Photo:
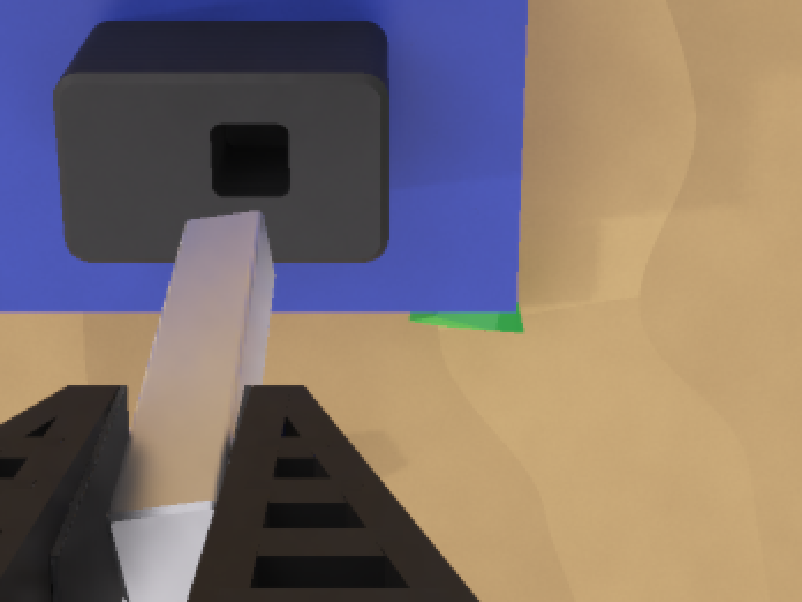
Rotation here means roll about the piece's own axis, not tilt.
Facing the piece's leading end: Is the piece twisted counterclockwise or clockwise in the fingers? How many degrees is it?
8 degrees clockwise
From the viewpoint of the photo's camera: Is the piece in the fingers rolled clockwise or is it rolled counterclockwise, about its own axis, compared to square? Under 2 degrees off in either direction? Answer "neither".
Counterclockwise
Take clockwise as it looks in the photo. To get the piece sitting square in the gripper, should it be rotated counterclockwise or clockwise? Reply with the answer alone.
Clockwise
